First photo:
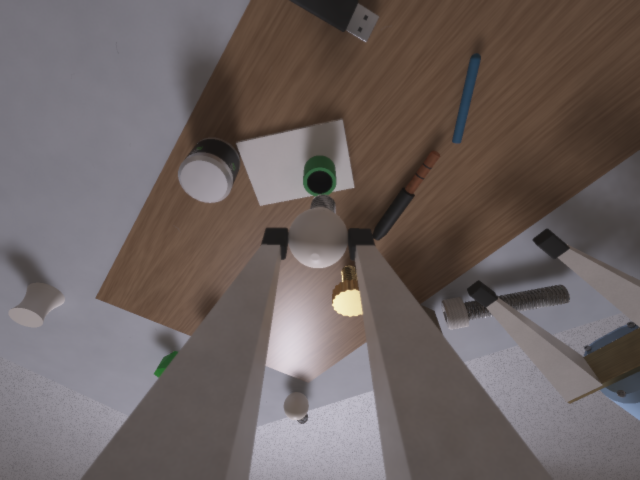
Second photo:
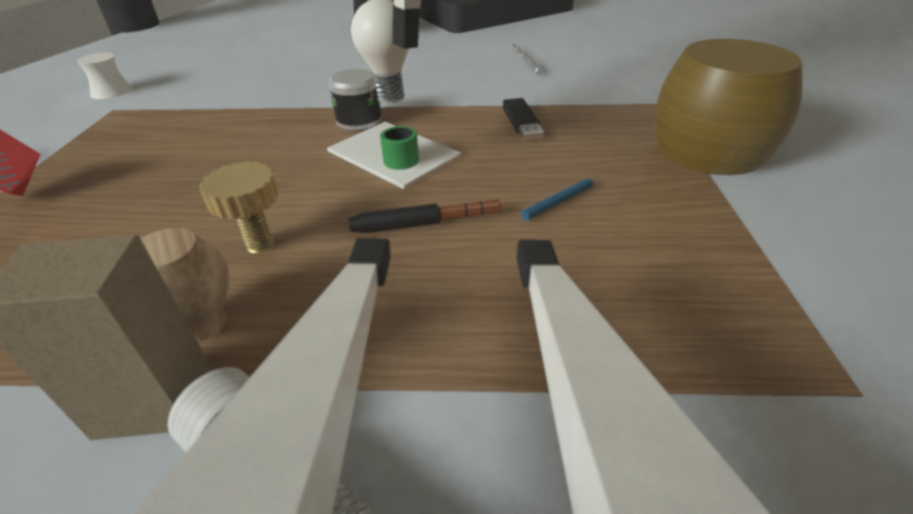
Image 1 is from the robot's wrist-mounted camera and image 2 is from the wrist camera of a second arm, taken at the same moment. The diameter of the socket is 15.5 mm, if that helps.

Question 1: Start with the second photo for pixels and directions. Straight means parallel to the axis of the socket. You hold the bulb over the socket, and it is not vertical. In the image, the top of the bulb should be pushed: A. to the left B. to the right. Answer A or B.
B
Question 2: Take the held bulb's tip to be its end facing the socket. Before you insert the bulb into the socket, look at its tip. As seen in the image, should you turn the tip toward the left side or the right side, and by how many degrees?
The left side, 2 degrees
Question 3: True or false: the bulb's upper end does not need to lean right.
false
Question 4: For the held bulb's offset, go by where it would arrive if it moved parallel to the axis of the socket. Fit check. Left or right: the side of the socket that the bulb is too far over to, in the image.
Left
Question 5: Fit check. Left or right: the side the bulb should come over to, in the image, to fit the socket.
Right
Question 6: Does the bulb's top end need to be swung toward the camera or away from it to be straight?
The top end needs to be swung toward the camera.
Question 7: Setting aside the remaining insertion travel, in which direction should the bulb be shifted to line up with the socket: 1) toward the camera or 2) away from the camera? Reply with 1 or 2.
2
